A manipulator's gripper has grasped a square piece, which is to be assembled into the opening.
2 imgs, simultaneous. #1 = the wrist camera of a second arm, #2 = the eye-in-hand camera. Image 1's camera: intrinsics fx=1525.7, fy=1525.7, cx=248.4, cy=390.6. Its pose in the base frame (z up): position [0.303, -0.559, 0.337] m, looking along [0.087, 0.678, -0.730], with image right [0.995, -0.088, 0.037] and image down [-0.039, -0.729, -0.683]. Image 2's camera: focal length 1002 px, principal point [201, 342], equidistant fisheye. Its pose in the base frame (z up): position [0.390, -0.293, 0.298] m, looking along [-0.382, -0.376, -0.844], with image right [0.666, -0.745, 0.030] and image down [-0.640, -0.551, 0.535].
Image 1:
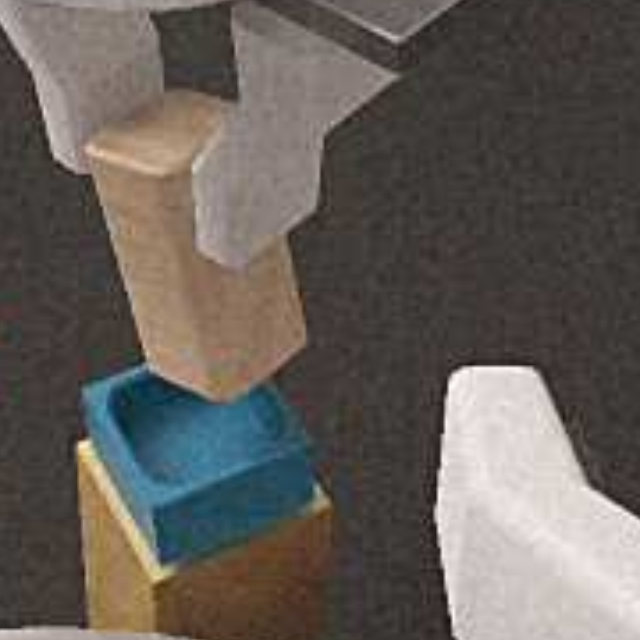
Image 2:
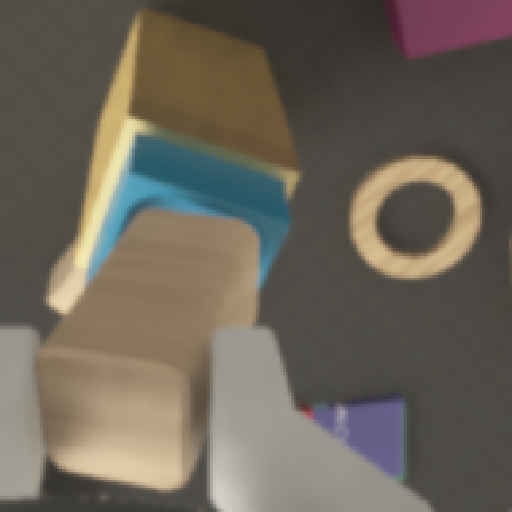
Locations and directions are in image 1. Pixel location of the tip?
[229, 356]
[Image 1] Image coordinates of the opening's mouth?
[194, 414]
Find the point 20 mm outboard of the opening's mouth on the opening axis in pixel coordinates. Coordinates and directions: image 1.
[187, 344]
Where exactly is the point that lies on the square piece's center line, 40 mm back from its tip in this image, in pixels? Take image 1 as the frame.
[182, 173]
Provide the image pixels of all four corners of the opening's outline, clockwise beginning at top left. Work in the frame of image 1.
[100, 392], [227, 342], [291, 436], [159, 492]
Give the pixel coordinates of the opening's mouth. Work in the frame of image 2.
[182, 266]
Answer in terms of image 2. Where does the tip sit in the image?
[196, 268]
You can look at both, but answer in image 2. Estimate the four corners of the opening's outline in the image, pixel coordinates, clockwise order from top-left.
[139, 189], [271, 232], [222, 337], [97, 300]
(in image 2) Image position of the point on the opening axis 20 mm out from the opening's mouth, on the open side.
[180, 323]
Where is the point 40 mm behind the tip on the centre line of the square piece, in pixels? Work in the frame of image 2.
[129, 389]
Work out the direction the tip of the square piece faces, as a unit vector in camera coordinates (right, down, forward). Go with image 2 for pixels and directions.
[0.26, -0.54, 0.80]
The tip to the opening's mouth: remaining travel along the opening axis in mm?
13 mm
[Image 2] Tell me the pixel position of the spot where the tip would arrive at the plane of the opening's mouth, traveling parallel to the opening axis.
[196, 235]
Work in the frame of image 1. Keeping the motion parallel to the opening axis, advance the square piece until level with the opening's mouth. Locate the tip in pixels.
[232, 398]
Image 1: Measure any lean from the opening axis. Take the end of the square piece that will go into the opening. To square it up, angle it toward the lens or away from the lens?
Away from the lens
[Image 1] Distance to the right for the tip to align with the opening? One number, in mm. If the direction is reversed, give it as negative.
-8
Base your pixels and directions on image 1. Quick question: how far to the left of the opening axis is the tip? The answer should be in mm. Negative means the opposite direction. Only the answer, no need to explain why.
-8
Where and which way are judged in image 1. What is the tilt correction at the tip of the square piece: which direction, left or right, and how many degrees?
Left, 8°
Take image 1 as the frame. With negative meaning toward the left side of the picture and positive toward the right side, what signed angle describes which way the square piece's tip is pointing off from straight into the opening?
+8°
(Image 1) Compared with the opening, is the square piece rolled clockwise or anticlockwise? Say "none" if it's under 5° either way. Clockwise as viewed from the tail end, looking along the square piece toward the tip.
anticlockwise
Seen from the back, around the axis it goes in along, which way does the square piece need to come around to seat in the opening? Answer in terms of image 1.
Clockwise
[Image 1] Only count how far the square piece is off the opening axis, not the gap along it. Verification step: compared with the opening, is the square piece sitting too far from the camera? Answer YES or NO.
YES
